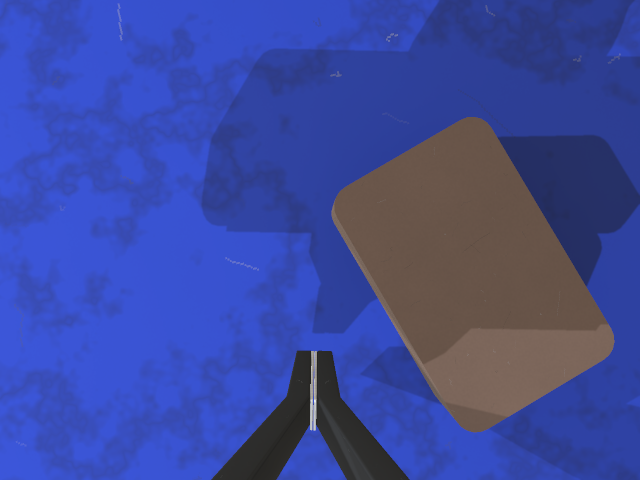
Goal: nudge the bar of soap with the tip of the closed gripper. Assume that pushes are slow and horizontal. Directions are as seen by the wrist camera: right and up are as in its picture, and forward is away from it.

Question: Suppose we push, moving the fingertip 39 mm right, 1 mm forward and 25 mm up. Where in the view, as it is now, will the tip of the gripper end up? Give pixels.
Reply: [431, 290]

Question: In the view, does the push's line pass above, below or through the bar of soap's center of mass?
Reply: Through it

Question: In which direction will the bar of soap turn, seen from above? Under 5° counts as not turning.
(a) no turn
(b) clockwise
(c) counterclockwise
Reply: a
